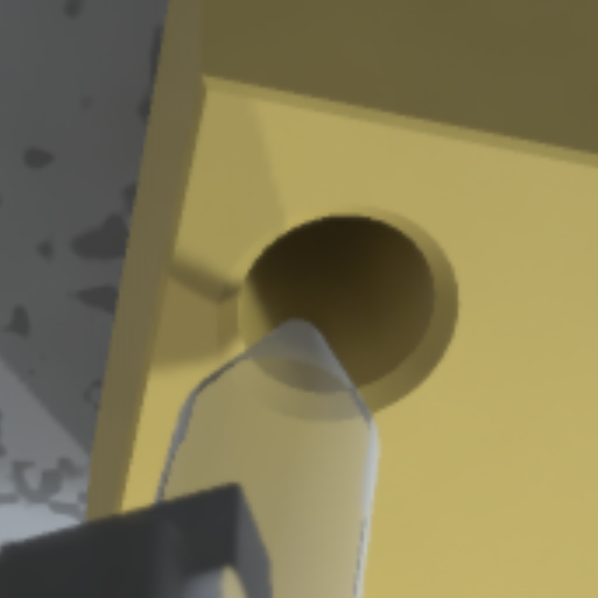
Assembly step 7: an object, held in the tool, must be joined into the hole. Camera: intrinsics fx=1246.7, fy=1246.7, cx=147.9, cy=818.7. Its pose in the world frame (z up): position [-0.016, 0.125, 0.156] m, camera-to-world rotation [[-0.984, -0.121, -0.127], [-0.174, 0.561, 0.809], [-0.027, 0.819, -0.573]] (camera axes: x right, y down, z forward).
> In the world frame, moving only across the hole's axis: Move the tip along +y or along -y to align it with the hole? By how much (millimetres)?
-y, 2 mm

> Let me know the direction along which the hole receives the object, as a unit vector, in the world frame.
[0.00, 0.00, -1.00]

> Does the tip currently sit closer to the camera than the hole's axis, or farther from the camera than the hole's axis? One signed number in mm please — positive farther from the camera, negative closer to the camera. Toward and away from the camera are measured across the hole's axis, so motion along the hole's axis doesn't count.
0

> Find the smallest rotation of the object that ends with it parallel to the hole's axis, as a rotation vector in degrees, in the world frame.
[1, -9, 0]

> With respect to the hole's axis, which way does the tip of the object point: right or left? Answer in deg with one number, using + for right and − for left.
8.9

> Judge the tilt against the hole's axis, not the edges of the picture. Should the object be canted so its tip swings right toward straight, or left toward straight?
Left

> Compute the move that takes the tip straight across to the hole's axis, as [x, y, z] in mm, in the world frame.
[-3.1, -1.5, 0.0]

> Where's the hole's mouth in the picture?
(336, 322)

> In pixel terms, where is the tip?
(297, 341)

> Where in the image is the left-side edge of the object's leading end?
(273, 342)

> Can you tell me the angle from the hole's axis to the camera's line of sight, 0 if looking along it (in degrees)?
33.8°

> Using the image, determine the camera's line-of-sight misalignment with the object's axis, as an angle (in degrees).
33.3°

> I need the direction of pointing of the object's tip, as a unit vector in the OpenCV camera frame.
[0.19, -0.80, 0.57]

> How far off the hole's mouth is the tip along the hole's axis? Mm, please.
1 mm

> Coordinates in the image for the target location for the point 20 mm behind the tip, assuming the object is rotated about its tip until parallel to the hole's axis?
(307, 494)

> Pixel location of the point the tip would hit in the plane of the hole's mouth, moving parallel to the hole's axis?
(296, 331)
